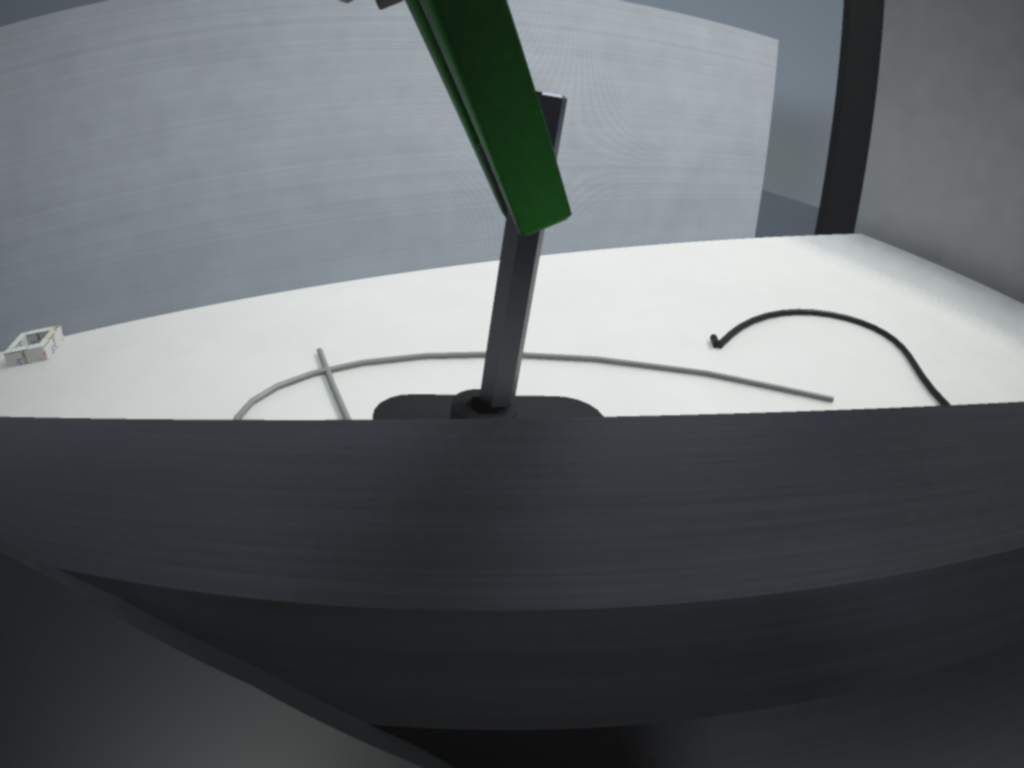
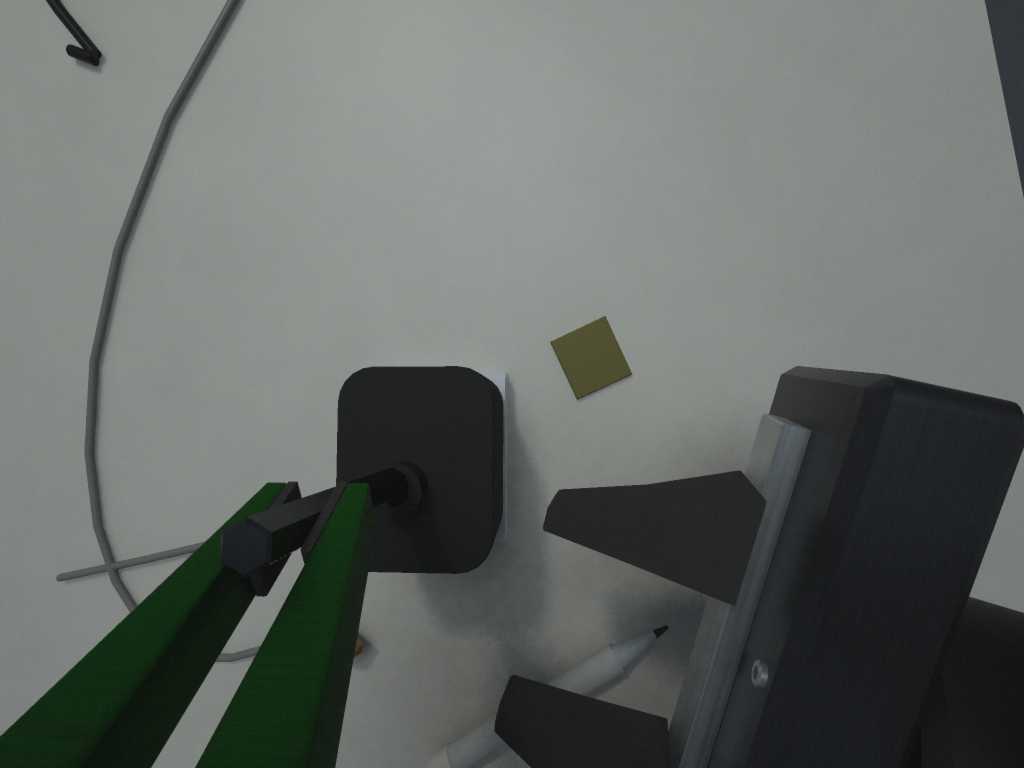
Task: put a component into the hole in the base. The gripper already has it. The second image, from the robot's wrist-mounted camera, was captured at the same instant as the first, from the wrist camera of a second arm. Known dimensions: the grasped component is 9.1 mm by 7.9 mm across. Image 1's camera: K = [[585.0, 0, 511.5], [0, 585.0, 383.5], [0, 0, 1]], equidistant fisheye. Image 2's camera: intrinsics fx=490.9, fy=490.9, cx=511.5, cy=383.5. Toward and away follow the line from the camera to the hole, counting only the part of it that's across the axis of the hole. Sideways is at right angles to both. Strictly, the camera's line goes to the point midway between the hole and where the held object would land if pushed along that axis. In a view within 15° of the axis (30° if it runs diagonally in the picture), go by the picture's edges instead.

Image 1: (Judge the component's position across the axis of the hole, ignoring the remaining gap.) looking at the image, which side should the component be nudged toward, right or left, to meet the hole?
left

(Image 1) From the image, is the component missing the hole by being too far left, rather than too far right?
No

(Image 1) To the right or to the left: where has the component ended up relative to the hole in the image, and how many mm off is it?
To the right, 2.9 mm

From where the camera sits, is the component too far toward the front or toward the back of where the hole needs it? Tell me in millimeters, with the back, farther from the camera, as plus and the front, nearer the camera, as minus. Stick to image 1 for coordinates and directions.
+0.7 mm

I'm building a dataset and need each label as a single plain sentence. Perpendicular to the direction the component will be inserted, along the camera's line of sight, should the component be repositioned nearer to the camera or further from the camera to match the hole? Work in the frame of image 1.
It should be repositioned nearer to the camera.

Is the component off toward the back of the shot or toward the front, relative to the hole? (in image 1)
Toward the back
